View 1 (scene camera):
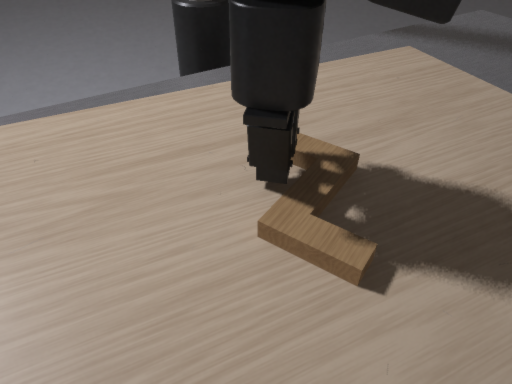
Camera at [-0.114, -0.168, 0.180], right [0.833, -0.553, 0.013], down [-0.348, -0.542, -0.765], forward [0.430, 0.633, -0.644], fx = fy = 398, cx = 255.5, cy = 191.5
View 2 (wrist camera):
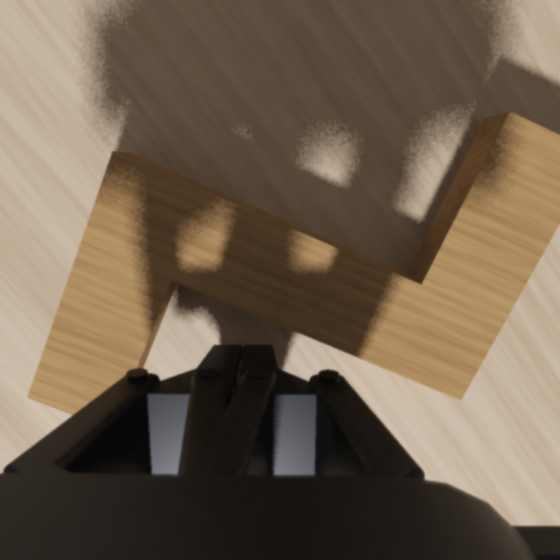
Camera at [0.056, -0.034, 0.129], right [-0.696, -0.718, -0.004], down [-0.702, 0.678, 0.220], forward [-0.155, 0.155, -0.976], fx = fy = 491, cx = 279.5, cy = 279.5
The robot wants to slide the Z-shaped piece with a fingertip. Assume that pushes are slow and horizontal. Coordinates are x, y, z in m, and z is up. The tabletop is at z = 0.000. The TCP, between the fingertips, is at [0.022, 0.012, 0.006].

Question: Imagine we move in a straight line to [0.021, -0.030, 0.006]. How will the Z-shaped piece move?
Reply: It slides, and turns counterclockwise by about 20° (seen from above).
